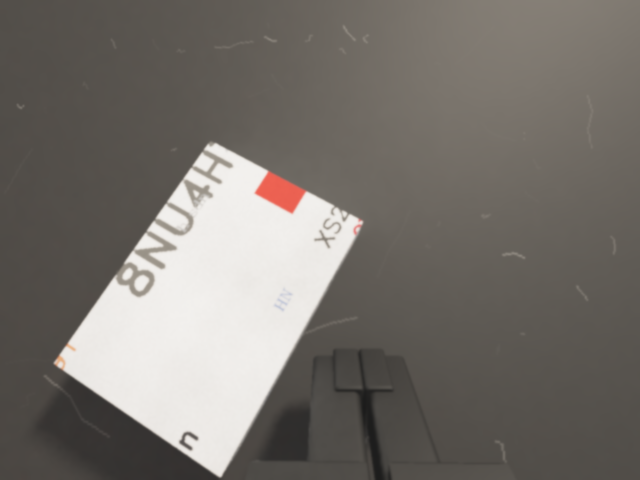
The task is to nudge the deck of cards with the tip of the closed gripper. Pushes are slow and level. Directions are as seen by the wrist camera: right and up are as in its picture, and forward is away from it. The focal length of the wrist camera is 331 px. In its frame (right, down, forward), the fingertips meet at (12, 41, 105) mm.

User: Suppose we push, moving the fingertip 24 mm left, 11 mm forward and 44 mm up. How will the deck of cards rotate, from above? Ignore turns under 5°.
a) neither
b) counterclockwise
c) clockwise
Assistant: b

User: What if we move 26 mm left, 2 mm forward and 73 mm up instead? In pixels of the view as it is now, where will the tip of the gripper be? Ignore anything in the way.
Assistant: (276, 143)
